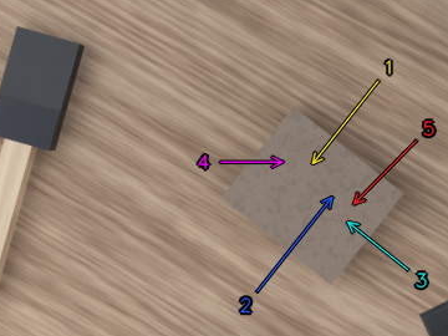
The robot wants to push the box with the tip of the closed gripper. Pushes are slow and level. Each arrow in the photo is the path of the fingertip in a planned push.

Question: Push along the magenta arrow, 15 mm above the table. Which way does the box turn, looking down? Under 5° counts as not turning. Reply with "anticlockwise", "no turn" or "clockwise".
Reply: clockwise
